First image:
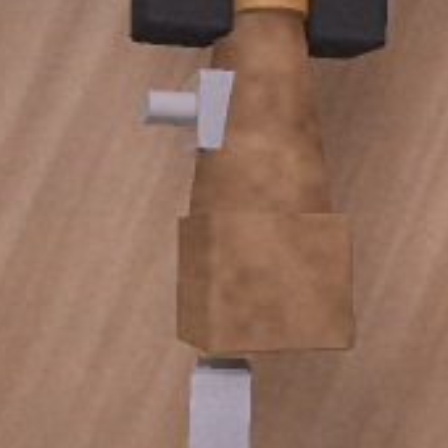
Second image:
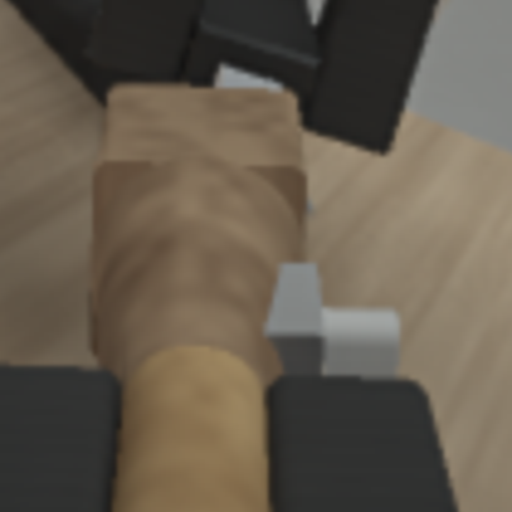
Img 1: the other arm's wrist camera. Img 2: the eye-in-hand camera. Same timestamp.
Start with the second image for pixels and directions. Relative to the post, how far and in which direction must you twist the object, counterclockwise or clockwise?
Twist it 16° clockwise.
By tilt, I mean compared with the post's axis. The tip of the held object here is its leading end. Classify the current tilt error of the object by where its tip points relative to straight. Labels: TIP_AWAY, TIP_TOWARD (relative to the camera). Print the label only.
TIP_TOWARD
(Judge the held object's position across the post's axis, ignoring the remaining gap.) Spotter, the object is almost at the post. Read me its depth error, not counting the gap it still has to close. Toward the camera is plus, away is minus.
+2.0 mm
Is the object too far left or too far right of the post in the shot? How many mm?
Left, 3.7 mm
